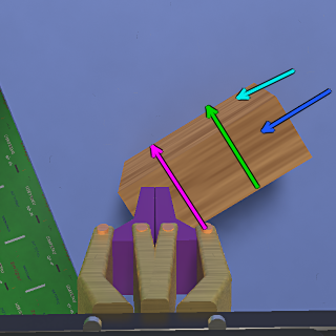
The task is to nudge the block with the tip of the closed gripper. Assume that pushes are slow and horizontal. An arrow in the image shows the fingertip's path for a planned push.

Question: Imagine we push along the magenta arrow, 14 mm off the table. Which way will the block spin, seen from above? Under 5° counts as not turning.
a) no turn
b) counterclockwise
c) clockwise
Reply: c
